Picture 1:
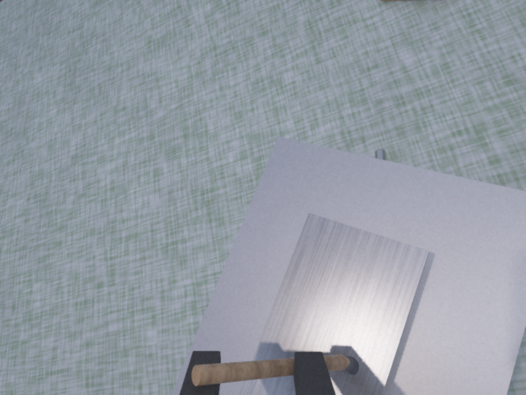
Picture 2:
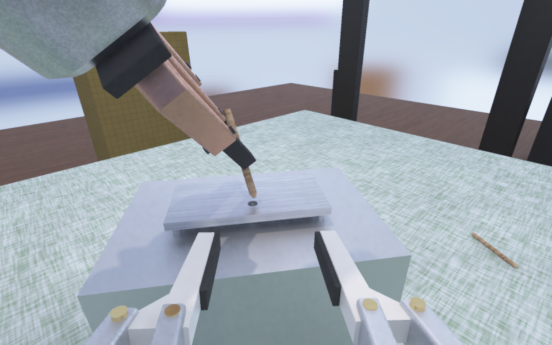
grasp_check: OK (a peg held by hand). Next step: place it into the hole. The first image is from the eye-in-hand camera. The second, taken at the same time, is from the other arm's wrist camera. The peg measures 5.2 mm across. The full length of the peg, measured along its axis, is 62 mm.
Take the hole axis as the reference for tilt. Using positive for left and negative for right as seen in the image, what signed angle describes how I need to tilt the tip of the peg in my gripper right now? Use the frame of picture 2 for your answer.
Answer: 15°
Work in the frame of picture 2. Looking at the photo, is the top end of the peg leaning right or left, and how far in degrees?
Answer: Left, 15°
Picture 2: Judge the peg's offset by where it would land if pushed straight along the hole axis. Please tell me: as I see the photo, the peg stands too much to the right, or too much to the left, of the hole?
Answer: Too much to the right
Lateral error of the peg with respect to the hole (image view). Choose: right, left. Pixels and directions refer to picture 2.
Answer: Right
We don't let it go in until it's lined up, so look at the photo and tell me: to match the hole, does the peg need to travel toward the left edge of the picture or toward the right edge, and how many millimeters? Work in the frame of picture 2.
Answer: Toward the left edge, 1.5 mm
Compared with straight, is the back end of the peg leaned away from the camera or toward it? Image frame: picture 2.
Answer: Away from the camera
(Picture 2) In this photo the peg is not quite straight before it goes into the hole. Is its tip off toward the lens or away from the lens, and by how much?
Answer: Toward the lens, 28°
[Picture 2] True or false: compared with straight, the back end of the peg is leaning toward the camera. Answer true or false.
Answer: false
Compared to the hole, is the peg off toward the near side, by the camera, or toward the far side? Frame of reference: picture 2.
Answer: Toward the far side, 0.8 mm.
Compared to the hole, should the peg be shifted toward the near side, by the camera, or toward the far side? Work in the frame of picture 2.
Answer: Toward the near side, 0.8 mm.
